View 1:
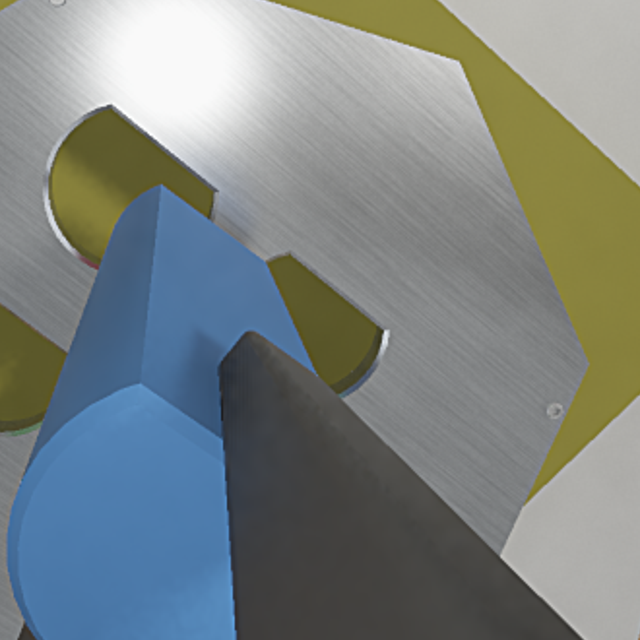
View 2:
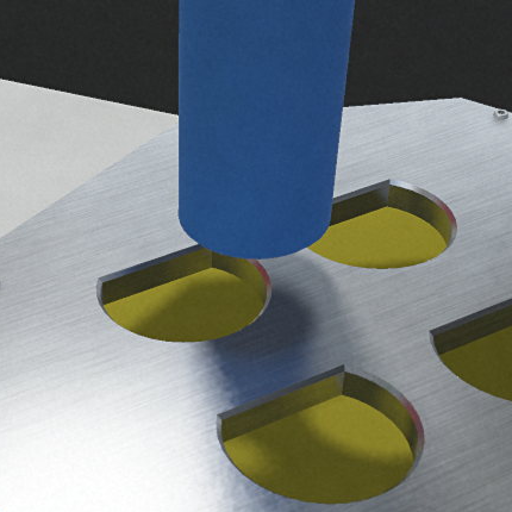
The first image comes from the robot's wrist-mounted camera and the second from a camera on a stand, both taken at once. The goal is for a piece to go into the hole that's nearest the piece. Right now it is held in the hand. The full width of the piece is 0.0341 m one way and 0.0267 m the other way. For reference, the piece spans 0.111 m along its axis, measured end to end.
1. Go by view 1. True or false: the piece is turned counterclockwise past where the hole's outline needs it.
True
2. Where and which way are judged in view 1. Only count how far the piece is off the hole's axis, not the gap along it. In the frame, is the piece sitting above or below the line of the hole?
Below
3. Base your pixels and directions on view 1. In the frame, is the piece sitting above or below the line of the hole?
Below
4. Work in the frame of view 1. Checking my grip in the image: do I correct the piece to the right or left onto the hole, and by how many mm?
Left, 13 mm
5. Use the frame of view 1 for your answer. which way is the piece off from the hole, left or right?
right
